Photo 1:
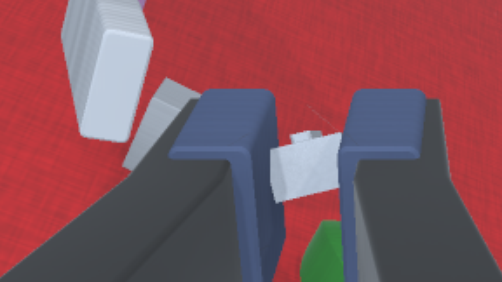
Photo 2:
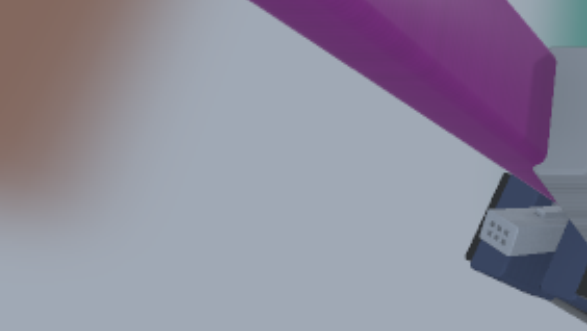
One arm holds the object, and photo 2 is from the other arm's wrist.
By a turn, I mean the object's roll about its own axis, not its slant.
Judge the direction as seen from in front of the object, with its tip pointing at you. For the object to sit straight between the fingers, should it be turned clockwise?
No
